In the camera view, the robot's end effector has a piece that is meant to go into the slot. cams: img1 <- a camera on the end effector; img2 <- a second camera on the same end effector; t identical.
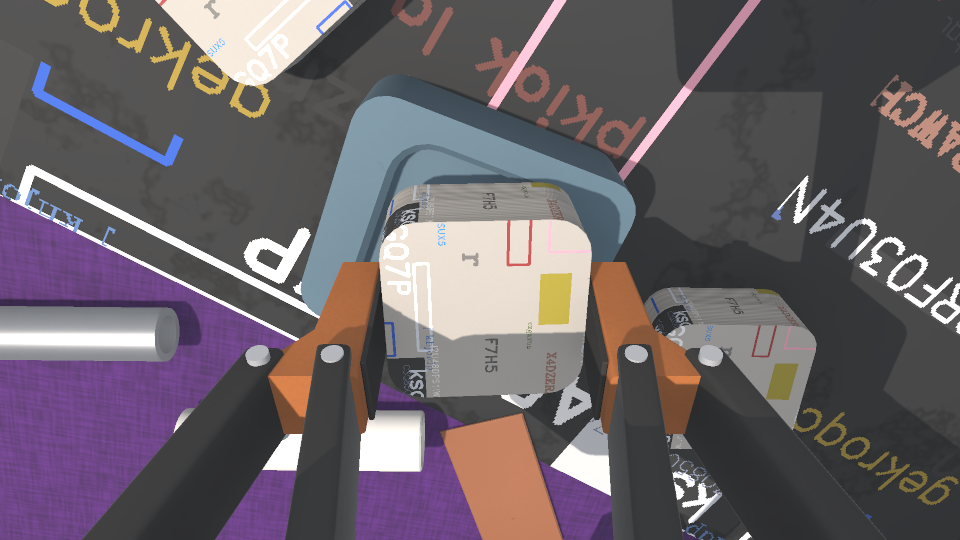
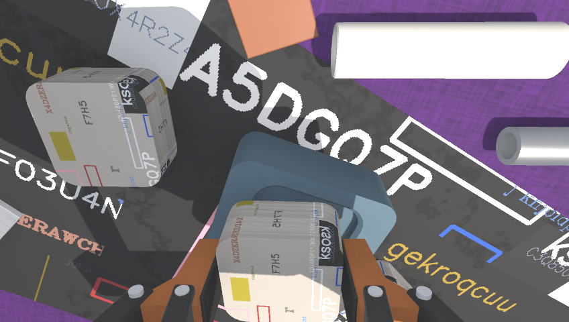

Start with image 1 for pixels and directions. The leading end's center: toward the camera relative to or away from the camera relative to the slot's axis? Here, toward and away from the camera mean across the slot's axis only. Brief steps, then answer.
Image 1: leading end at (481, 268), slot at (461, 254)
Image 2: leading end at (284, 244), slot at (295, 239)
Let g be the gap along the axis, d the offset away from image 1's camera, and s the offset to the right in image 1
s ≈ 5.3 mm
In image 1 it looks 3.4 mm out along the axis: 0.43 g + 0.9 d - 0.03 s = 3.4
In image 2 it looks 2.2 mm out along the axis: 0.68 g - 0.73 d - 0.02 s = 2.2
Solving: g = 5.0 mm, d = 1.5 mm
Final answer: Away
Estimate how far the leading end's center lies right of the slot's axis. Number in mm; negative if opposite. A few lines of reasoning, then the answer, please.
Leading end at (481, 268), slot at (461, 254)
Gap along the axis ≈ 5.1 mm
Pushed straight in, it lands at (481, 259)
Its miss has a component of 19.5 px right
Scale that way ≈ 3.68 px/mm
Offset = 19.5 / 3.68 = 5.3 mm
Final answer: +5.3
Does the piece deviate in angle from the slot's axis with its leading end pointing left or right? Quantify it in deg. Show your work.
Leading end at (481, 268)
20 mm back along its center line: (485, 307)
If it were straight, that would be at (481, 305)
The difference has a component of 4.0 px right
At about 4.19 px/mm, that's 4.0 / 4.19 = 1.0 mm
Its tail end leans asin(1.0 / 20) = 3° that way, so its leading end points left
Final answer: Left, 3°
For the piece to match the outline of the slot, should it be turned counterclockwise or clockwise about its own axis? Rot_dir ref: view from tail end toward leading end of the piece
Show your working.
Across its leading end, its midline runs from (390, 270) to (570, 265)
Matched to the slot, that would run from (395, 240) to (562, 294)
So it's rolled about 22° counterclockwise
Final answer: Clockwise
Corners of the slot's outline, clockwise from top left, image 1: (405, 141), (580, 207), (509, 351), (350, 298)
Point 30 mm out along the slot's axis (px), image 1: (458, 310)
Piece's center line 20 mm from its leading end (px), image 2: (280, 278)
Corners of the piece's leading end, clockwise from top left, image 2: (227, 199), (340, 202), (334, 282), (237, 278)
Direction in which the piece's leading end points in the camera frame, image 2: [0.08, -0.49, 0.87]
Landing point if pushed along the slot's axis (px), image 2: (284, 236)
